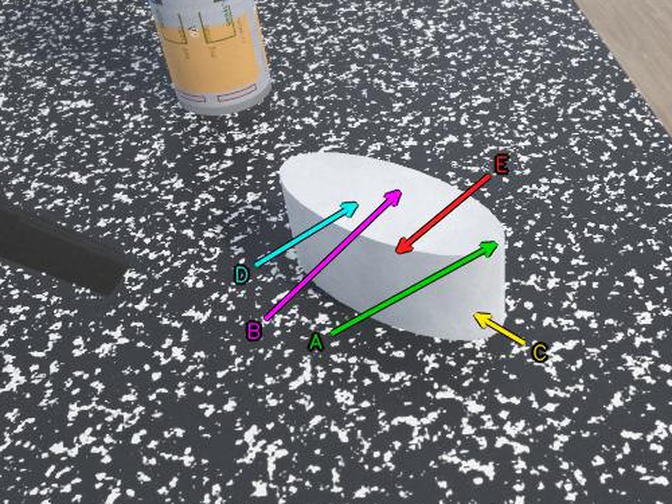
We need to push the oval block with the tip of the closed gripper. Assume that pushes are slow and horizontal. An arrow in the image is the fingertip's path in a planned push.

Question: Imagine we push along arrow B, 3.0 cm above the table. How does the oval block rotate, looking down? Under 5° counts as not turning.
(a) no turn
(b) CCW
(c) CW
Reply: c
